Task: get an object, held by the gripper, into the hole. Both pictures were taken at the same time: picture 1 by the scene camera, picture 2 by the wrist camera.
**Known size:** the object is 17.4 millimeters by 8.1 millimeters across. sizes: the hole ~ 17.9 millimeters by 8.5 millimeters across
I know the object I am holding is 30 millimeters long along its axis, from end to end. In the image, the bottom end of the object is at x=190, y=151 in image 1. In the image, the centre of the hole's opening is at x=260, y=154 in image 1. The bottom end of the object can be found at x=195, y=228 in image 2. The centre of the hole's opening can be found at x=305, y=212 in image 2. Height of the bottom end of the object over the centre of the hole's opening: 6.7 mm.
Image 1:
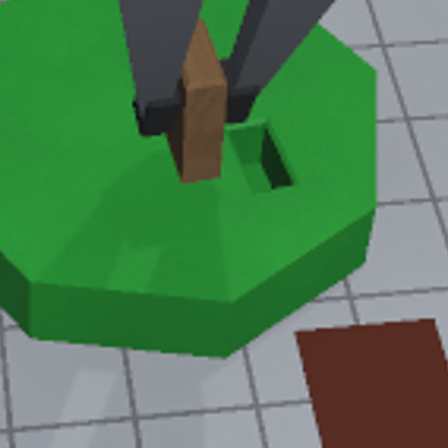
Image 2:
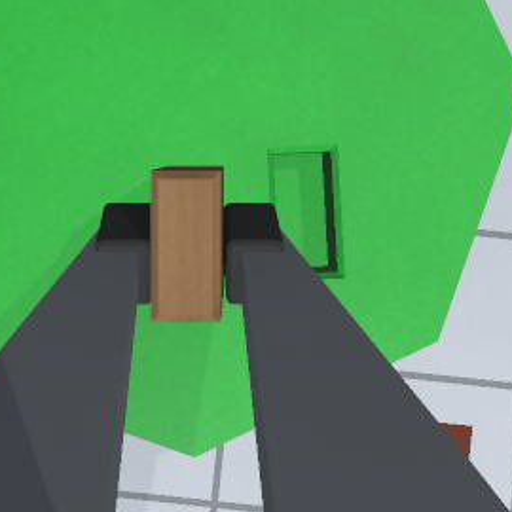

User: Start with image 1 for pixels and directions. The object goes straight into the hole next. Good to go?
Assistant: No. Tilt the object's rear end 2 degrees away from the camera, pivoting on its leading end. Turn it 3 degrees counterclockwise, as seen from its rear end. Move the object 14 mm right and 7 mm away from the camera. Then push it straight in.
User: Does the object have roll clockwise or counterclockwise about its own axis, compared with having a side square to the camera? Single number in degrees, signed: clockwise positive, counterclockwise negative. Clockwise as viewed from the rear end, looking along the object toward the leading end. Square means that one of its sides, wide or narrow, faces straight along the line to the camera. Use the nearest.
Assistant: -17
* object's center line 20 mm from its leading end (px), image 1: x=193, y=86
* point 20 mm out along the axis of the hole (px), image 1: x=268, y=87
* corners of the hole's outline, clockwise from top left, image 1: x=227, y=127, x=265, y=120, x=294, y=181, x=255, y=189
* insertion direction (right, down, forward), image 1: [-0.04, 0.70, 0.72]
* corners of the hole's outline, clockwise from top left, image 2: x=273, y=153, x=331, y=150, x=338, y=272, x=280, y=275
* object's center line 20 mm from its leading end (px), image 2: x=189, y=239
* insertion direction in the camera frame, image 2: [0.01, 0.01, 1.00]
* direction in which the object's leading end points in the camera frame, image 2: [0.04, -0.02, 1.00]
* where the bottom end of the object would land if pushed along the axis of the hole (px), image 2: x=195, y=226
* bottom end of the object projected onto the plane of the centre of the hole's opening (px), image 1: x=188, y=173
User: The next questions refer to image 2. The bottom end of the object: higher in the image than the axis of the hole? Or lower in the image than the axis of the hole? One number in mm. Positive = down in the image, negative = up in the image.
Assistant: 2
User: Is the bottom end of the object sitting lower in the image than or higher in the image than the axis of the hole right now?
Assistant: lower
